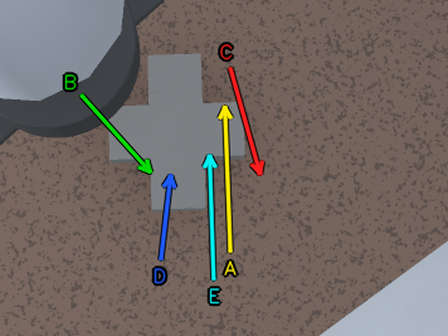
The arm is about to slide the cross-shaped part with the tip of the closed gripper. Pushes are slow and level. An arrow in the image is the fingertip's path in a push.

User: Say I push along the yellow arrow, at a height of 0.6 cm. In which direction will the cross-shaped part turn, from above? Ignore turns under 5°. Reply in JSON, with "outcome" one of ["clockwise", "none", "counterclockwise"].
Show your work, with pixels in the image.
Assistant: The push goes from (230, 251) to (224, 107).
In the image, it goes mostly up.
The center of mass is at (176, 132).
The push's line passes right of the center of mass.
Pushing up, right of the center of mass, turns it counterclockwise.
Answer: {"outcome": "counterclockwise"}
